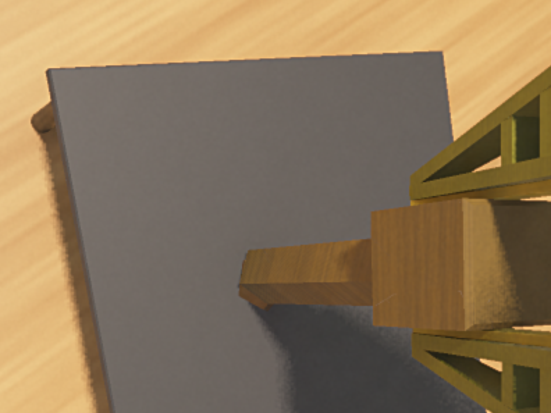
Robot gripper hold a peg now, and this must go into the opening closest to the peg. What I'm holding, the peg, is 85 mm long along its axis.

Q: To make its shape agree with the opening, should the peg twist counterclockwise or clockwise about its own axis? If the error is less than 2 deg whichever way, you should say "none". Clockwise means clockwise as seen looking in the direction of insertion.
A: counterclockwise
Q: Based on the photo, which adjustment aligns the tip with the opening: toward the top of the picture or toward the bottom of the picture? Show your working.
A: Tip at [264, 273], opening at [262, 282]
Gap along the axis ≈ 1.8 mm
Pushed straight in, it lands at [261, 274]
Its miss has a component of 8.0 px toward the top of the picture
Scale that way ≈ 4.35 px/mm
Offset = 8.0 / 4.35 = 1.8 mm
=> down
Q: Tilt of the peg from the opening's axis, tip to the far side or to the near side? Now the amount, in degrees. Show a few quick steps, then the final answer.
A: If it were straight, the peg would be seen about 26° from end-on
It's seen about 26° from end-on
Its tail end leans 26 - 26 = 0°
=> 0 deg
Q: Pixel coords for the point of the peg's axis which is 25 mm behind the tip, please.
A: [318, 271]
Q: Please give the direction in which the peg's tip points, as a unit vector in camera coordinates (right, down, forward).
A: [-0.51, -0.07, 0.86]
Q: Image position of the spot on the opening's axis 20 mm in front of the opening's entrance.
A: [303, 281]
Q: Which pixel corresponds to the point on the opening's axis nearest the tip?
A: [266, 281]
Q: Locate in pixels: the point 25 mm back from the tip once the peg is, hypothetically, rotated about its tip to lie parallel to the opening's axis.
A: [318, 271]
